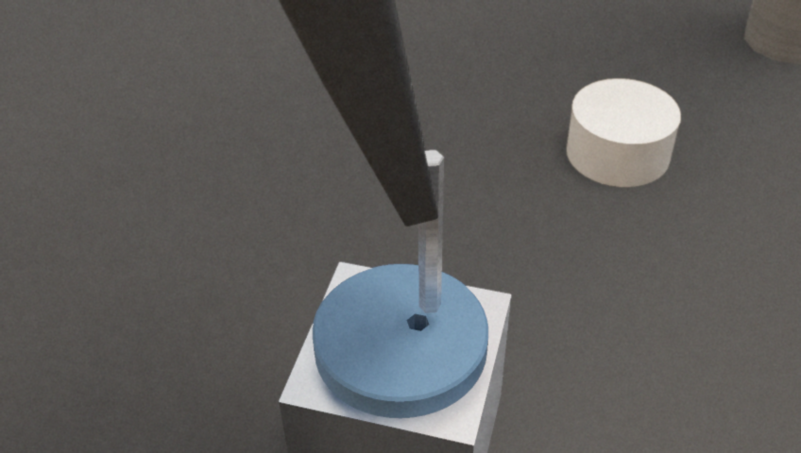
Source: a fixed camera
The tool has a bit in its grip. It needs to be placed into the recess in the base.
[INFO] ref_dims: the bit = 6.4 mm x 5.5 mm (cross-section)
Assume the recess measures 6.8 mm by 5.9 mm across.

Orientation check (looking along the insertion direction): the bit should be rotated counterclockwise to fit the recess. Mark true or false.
False
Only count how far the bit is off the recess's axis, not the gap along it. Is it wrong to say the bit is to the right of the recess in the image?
No
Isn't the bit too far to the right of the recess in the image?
Yes
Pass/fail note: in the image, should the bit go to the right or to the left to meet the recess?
To the left
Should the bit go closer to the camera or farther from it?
Closer
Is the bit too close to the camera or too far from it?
Too far
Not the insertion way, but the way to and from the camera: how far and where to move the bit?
0.7 mm closer to the camera
